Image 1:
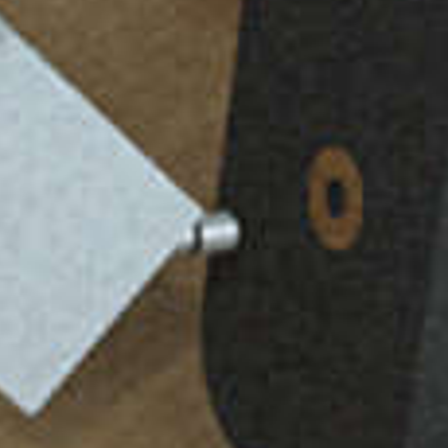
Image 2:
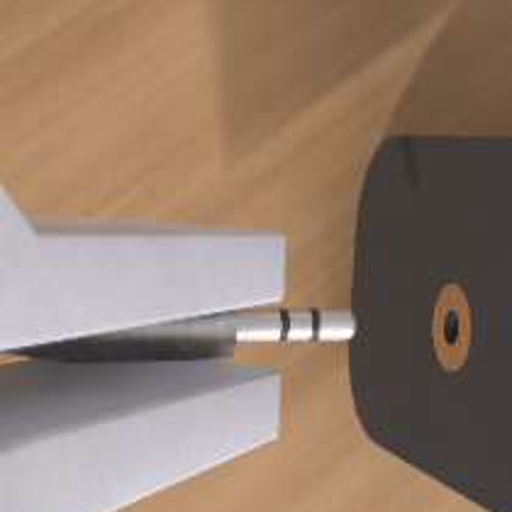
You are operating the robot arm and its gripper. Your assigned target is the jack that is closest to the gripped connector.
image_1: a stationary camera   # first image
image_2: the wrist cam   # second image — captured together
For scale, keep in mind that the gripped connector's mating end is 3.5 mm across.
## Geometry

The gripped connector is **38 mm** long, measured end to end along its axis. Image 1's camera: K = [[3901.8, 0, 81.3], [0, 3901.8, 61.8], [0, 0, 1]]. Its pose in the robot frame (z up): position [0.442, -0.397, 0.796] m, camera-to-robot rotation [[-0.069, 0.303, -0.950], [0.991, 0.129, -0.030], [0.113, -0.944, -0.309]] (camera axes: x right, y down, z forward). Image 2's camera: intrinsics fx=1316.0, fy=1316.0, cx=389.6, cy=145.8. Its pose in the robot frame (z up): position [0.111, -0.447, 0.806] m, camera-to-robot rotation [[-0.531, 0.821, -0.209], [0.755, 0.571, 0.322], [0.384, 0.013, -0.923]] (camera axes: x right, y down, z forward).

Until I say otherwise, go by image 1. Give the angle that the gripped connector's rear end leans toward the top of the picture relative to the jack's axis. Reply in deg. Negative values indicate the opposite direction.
-2
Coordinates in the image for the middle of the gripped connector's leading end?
[231, 230]
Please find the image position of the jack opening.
[335, 198]
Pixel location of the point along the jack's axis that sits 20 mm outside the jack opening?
[150, 211]
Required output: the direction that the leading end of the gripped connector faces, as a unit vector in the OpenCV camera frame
[0.87, -0.09, 0.48]
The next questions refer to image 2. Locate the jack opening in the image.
[451, 327]
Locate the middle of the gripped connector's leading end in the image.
[352, 323]
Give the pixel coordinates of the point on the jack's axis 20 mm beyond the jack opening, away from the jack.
[282, 324]
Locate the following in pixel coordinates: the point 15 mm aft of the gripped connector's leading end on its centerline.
[219, 325]
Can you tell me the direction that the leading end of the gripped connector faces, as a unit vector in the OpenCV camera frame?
[0.93, 0.03, 0.36]
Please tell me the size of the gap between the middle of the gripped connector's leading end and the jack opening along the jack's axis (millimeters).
11
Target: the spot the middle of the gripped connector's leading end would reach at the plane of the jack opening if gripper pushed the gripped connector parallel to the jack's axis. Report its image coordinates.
[442, 324]
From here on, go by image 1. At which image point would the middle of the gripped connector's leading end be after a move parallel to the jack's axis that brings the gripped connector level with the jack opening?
[332, 222]
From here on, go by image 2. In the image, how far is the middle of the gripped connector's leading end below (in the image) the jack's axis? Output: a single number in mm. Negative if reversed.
0
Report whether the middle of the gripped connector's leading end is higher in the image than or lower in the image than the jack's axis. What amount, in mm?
0 mm
